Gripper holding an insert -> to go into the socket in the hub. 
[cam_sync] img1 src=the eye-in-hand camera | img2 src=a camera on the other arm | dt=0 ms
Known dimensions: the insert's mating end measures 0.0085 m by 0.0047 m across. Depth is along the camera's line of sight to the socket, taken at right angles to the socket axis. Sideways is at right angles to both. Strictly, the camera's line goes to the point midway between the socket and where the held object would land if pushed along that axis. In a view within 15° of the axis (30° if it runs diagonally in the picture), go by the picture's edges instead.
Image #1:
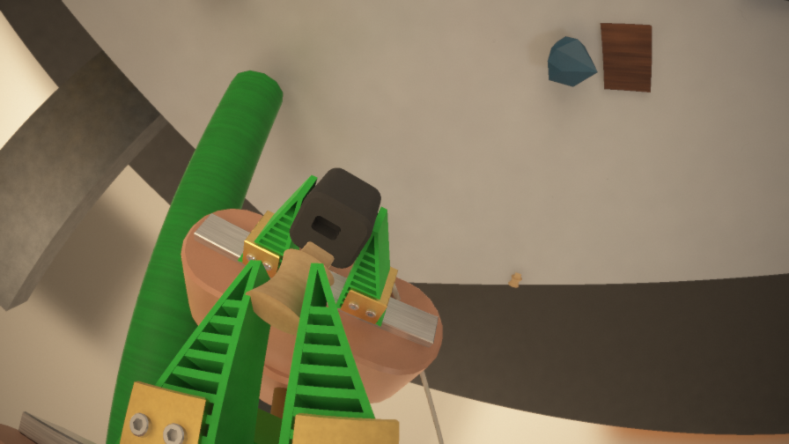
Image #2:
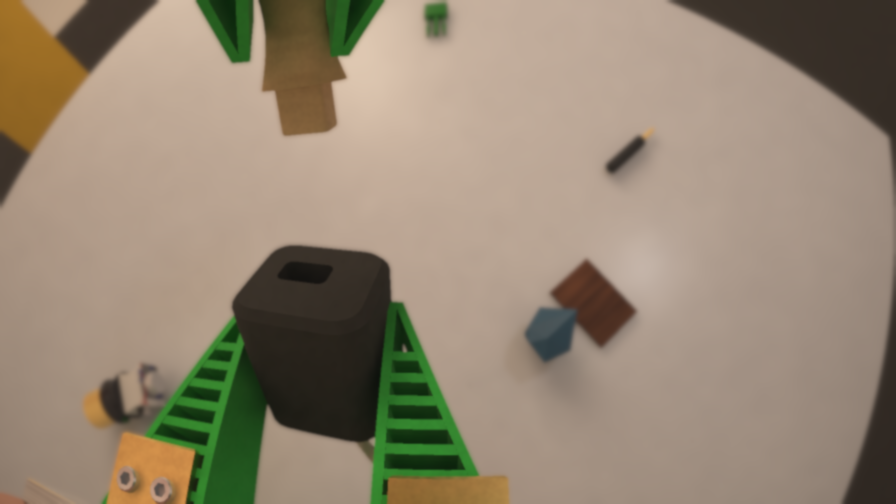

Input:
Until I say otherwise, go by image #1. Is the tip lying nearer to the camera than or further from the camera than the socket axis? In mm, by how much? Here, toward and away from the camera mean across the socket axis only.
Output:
nearer, 4.9 mm
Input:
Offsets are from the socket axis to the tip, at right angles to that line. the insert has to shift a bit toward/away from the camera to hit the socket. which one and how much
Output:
away, 4.9 mm
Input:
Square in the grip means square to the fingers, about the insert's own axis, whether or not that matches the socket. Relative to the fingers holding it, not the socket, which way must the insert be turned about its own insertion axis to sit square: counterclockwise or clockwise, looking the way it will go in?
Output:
Counterclockwise
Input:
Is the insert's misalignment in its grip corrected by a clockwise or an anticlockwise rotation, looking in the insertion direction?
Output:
Anticlockwise
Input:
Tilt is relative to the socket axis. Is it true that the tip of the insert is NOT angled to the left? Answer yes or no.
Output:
yes
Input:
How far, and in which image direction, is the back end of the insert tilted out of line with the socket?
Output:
5° to the left
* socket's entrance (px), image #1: (325, 228)
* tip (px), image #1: (318, 254)
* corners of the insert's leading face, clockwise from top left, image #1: (309, 240), (334, 256), (327, 268), (303, 252)
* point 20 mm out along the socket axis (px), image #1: (309, 257)
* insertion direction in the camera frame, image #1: [0.07, -0.40, 0.91]
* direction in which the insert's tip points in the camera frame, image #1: [0.15, -0.36, 0.92]
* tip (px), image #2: (310, 130)
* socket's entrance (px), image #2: (305, 272)
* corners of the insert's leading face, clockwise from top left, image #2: (282, 136), (294, 129), (337, 125), (327, 132)
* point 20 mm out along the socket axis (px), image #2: (289, 165)
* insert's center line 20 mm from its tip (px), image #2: (292, 7)
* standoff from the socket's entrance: 24.3 mm
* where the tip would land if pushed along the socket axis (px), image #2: (324, 258)
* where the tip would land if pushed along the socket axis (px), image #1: (337, 219)
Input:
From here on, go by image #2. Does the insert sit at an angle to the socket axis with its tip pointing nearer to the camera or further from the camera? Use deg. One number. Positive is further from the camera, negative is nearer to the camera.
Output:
-2
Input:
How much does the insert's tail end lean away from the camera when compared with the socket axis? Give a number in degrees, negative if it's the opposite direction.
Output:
2
